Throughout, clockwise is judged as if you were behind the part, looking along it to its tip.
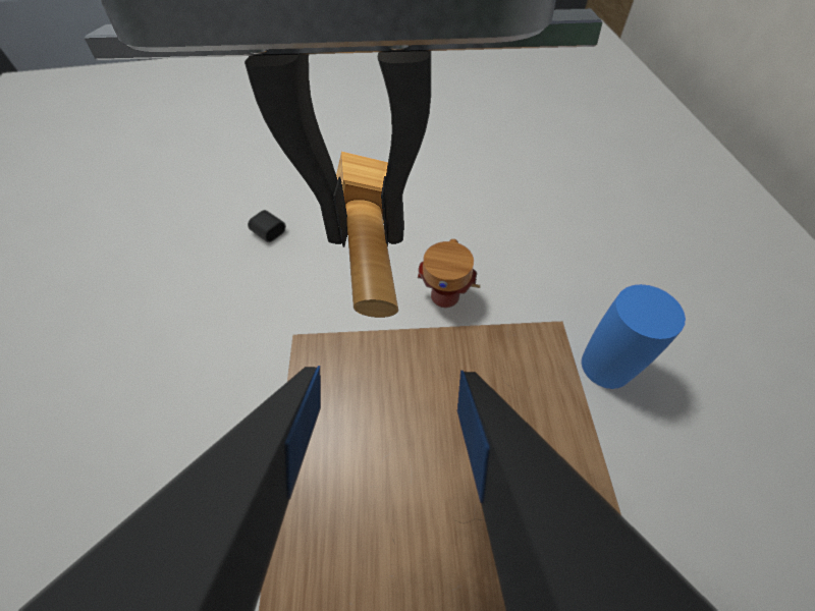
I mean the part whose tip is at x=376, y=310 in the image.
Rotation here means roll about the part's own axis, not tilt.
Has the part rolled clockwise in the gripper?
no
